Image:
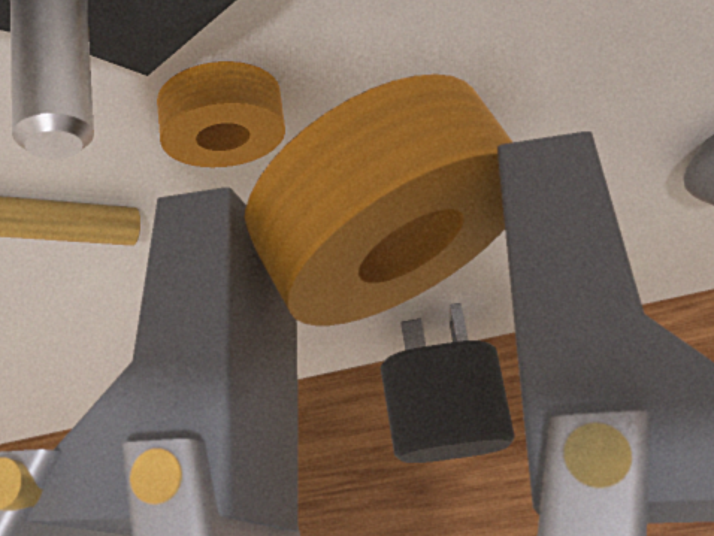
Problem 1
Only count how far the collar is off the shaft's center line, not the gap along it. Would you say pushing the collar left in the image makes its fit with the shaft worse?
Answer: No
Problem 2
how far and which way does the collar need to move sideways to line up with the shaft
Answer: 31.0 mm left
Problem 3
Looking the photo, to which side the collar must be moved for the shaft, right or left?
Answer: Left
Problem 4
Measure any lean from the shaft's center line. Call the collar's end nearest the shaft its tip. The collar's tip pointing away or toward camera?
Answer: away
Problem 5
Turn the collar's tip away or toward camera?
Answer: toward
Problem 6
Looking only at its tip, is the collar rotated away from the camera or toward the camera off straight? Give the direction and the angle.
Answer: Away from the camera, 6.4°
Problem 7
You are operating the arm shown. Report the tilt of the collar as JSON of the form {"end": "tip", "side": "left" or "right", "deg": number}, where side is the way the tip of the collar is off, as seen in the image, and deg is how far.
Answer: {"end": "tip", "side": "left", "deg": 19.3}
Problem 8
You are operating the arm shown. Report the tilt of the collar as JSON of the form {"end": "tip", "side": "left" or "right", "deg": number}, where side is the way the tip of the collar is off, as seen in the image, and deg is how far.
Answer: {"end": "tip", "side": "left", "deg": 19.3}
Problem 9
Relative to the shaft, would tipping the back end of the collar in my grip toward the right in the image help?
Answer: No
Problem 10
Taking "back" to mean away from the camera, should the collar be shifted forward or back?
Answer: back
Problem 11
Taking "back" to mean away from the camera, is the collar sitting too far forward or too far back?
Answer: too far forward
